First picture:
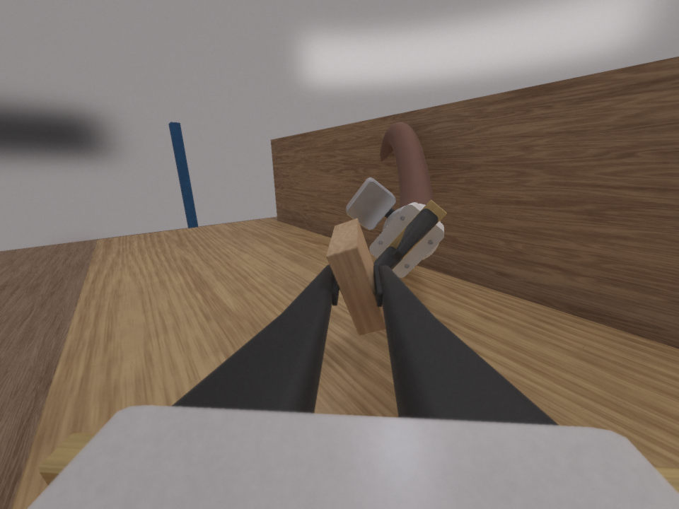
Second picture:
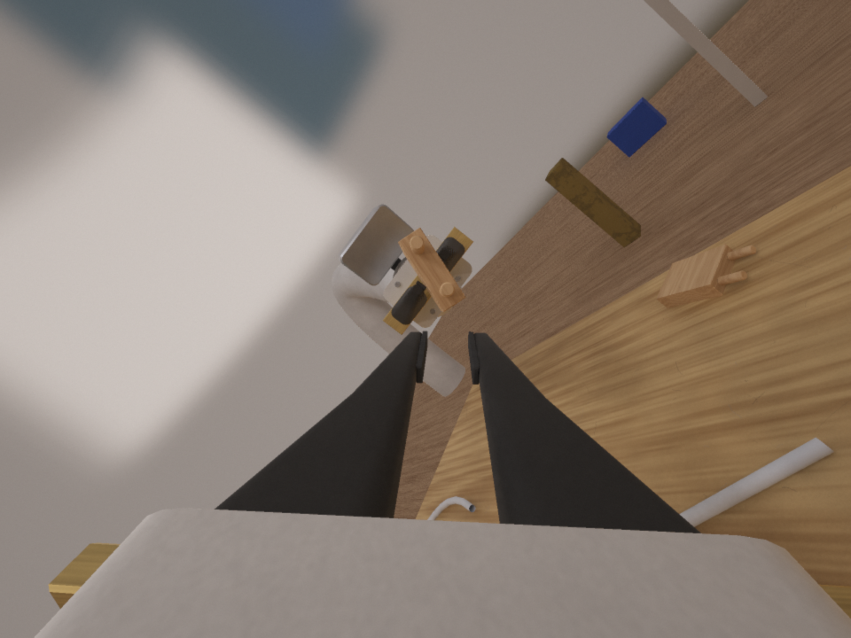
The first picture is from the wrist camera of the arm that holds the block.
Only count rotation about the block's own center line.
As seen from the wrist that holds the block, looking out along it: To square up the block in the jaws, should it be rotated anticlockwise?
No
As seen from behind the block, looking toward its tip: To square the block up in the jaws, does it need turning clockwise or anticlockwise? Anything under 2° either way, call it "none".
Clockwise
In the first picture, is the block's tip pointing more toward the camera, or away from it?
Away
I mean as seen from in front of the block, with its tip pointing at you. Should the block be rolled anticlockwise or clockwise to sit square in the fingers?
Anticlockwise
